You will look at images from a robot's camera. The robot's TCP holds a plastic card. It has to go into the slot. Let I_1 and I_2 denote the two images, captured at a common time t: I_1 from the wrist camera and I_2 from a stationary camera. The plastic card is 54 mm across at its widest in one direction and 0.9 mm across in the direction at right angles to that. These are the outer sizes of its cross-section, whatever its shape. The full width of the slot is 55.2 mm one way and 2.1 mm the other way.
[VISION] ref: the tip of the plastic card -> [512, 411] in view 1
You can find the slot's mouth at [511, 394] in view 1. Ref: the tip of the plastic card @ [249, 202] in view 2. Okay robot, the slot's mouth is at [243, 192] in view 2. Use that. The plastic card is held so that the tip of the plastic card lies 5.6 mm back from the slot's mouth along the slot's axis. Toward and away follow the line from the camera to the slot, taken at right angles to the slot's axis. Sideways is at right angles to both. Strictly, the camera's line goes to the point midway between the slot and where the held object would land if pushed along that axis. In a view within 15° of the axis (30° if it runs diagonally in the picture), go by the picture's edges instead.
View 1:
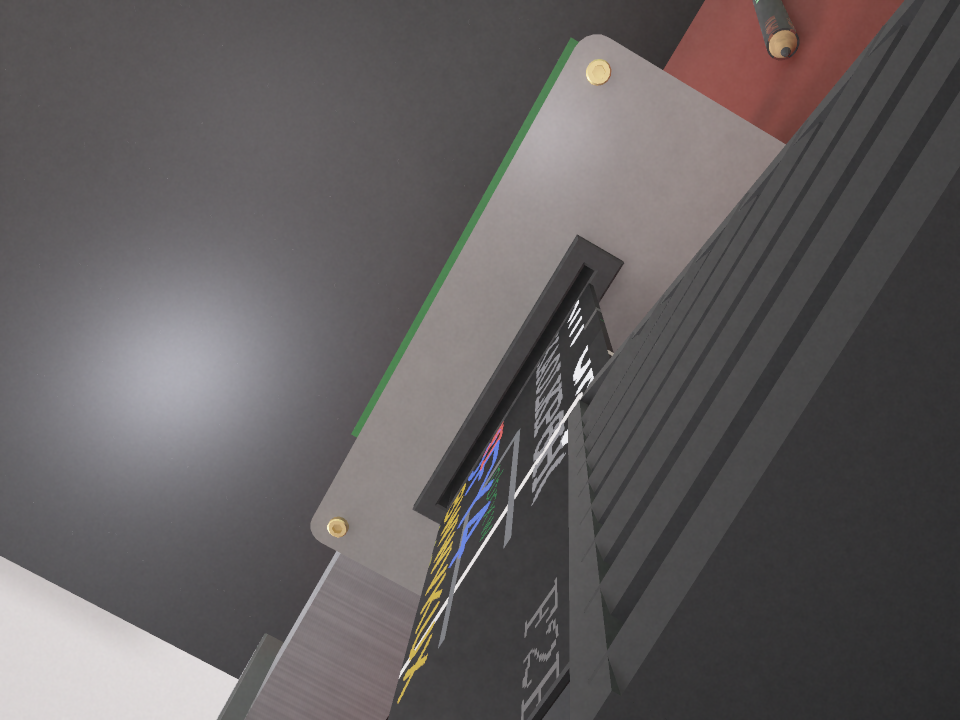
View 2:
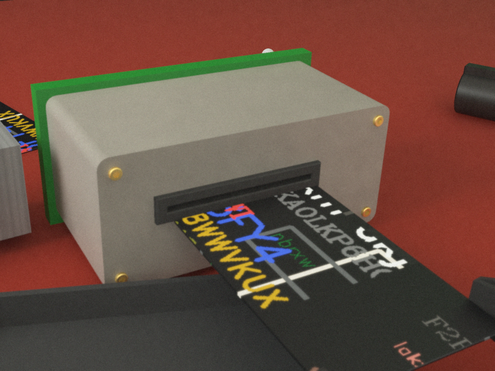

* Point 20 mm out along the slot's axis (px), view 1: [506, 434]
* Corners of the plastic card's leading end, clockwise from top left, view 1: [584, 289], [589, 292], [447, 520], [443, 518]
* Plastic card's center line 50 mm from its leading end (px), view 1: [495, 558]
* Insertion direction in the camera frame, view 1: [0.08, -0.28, 0.96]
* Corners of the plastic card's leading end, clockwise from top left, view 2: [178, 219], [313, 186], [313, 188], [178, 221]
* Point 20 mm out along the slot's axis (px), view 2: [274, 220]
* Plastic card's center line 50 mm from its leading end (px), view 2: [338, 283]
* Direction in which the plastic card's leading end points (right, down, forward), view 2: [-0.49, -0.42, 0.76]
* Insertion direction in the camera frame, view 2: [-0.49, -0.42, 0.76]
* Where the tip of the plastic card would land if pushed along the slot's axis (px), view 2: [241, 195]
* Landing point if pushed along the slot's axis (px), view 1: [513, 400]
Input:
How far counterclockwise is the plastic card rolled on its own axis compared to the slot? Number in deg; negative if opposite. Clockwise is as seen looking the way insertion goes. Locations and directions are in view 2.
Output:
0
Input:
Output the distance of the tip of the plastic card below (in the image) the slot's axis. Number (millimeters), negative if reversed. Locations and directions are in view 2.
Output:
1.3
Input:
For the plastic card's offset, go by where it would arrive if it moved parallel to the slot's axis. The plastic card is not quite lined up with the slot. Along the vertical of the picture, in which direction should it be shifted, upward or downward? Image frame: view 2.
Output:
Upward
